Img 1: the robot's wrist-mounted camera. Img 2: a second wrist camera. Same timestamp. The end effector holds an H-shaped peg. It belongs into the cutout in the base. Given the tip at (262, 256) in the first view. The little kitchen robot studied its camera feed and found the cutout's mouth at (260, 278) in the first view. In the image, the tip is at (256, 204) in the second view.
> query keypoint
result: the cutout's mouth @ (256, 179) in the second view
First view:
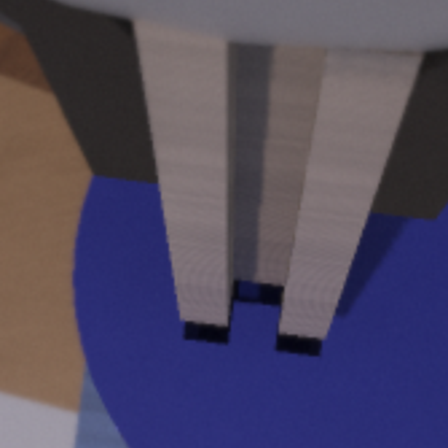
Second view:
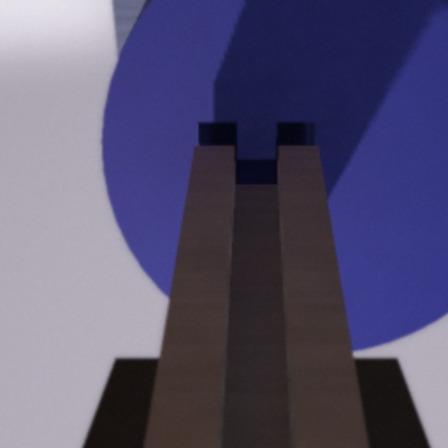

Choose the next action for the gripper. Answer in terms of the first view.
It's lined up and straight, so guide it straight in.
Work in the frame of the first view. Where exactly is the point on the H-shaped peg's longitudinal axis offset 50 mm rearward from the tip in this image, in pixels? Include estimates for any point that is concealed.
(277, 94)
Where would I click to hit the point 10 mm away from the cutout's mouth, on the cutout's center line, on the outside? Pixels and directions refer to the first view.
(262, 257)
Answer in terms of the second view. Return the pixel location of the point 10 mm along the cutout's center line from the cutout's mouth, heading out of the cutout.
(256, 203)
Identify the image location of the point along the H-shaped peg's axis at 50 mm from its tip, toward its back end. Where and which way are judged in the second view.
(256, 383)
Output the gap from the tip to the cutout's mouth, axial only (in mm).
10.5 mm
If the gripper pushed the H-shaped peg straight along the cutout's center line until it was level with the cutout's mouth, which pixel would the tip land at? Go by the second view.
(256, 179)
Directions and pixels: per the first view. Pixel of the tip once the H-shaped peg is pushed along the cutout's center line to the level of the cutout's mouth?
(260, 278)
